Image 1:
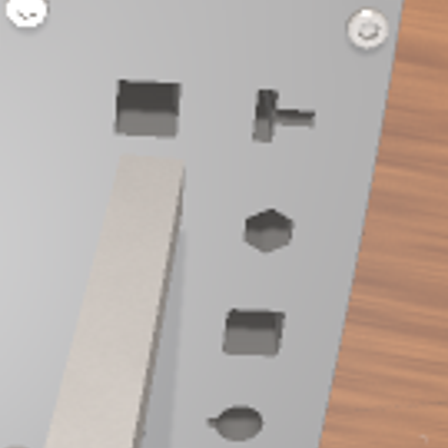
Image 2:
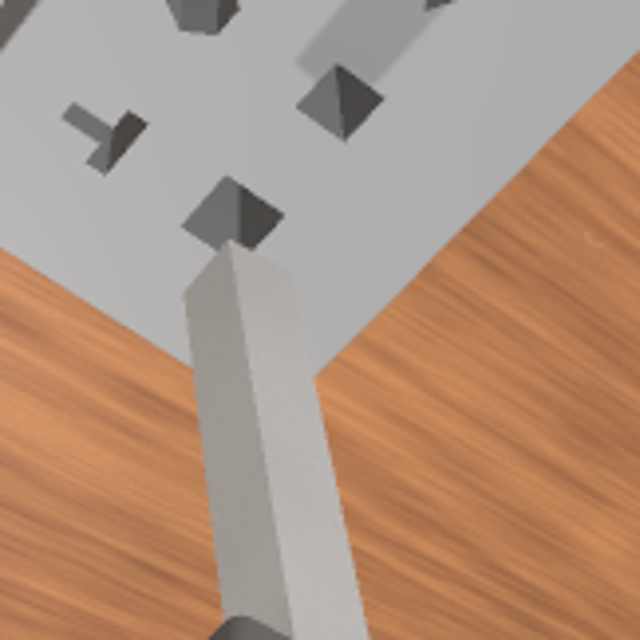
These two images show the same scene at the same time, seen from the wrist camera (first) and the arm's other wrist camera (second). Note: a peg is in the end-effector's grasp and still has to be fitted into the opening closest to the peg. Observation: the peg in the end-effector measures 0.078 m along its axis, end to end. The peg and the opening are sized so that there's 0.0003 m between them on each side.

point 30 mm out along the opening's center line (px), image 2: [231, 343]
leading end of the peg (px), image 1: [151, 183]
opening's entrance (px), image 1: [147, 109]
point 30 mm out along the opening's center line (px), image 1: [148, 210]
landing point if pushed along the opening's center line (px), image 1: [151, 120]

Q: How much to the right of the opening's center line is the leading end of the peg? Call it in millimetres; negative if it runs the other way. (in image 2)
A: 1
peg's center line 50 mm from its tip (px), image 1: [104, 401]
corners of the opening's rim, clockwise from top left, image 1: [117, 79], [181, 83], [176, 138], [114, 134]
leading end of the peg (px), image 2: [237, 282]

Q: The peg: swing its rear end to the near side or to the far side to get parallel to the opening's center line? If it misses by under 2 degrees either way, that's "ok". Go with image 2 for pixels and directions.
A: near side

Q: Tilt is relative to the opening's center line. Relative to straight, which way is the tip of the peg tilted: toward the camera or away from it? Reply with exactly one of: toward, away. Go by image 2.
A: toward
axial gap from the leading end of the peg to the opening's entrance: 19 mm

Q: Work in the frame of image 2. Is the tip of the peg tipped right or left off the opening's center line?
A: left
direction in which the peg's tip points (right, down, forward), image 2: [-0.13, -0.61, 0.78]
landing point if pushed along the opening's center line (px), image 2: [237, 207]
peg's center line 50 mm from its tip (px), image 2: [285, 568]

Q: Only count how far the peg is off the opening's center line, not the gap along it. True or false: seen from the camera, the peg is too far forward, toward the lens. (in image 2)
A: True

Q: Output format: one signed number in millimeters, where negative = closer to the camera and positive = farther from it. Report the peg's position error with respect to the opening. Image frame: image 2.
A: -2
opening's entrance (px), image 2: [232, 221]
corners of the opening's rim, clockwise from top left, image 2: [226, 174], [286, 215], [239, 266], [179, 226]

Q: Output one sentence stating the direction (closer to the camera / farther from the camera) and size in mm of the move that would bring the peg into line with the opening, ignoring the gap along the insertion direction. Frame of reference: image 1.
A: Move it 2 mm closer to the camera.

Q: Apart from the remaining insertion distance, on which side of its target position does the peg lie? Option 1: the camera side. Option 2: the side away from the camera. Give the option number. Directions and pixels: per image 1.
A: 2

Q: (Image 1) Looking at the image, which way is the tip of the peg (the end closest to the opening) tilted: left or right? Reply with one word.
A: right

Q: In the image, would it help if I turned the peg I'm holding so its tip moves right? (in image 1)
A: No

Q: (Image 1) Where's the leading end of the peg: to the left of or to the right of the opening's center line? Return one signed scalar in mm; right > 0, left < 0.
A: 1
